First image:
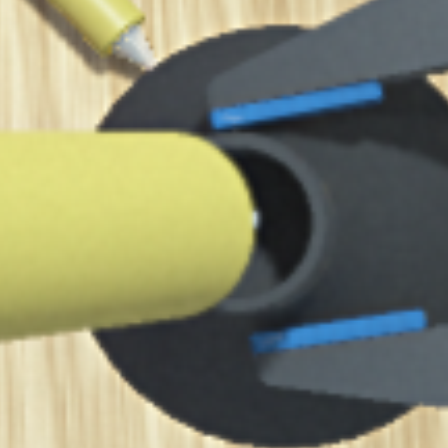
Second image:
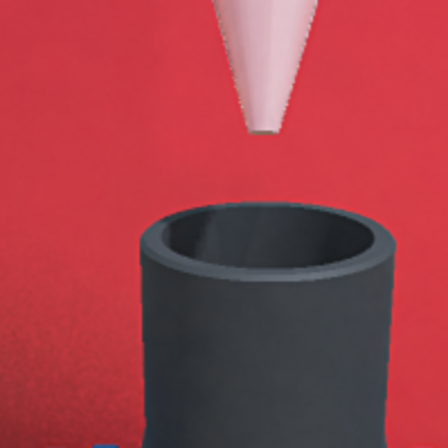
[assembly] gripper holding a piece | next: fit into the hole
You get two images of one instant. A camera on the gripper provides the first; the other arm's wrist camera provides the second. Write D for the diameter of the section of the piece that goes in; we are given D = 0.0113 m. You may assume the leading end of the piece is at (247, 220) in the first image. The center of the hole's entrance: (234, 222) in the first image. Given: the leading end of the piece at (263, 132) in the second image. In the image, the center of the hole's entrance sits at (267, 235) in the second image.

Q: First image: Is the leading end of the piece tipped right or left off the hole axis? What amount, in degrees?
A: Right, 21 degrees
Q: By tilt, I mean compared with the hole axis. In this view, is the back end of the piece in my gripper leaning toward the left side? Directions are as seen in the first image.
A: Yes
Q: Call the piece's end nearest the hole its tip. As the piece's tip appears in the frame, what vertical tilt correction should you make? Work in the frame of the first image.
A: Tip tilted down
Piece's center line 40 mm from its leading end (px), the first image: (37, 233)
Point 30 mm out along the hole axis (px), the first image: (198, 211)
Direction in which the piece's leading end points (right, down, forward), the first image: [0.64, 0.00, 0.77]
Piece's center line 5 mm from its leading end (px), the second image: (264, 63)
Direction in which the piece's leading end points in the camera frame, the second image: [-0.01, 0.99, 0.13]
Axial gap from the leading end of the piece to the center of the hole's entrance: 8.5 mm
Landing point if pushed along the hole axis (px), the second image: (261, 244)
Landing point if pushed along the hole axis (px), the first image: (256, 222)
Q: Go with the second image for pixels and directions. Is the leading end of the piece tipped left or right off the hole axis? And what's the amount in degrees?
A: 0 degrees
